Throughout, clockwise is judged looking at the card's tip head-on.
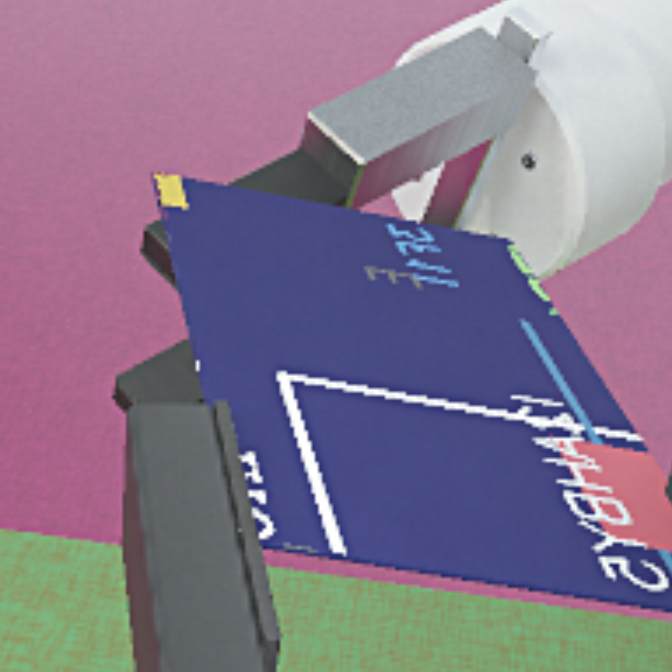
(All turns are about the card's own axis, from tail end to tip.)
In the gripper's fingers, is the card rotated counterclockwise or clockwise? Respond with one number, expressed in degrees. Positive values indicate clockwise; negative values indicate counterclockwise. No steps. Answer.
-13
